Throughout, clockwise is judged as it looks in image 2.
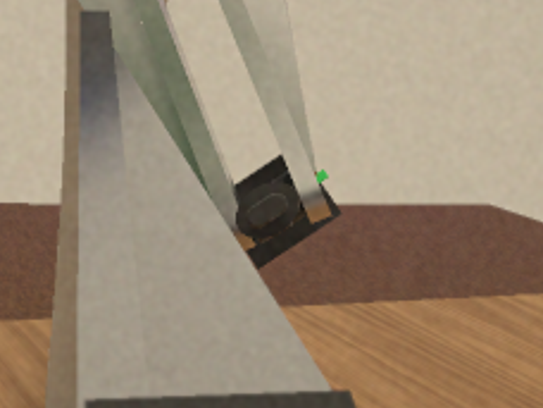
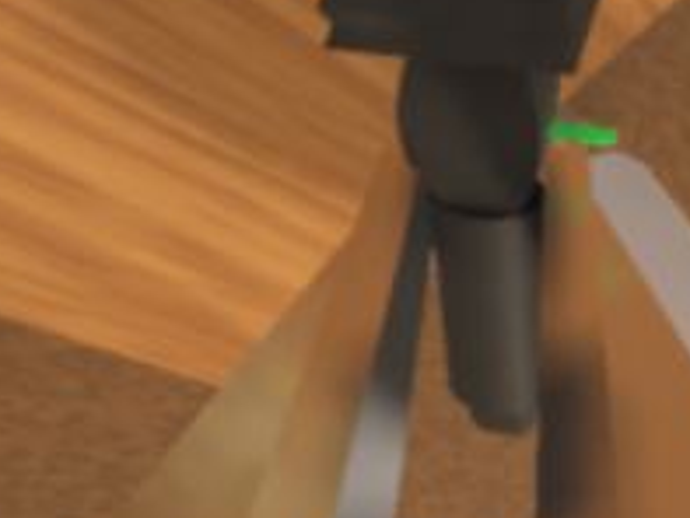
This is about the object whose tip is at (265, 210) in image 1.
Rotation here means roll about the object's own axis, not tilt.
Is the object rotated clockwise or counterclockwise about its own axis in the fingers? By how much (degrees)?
clockwise, 12°
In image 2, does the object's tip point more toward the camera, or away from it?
away
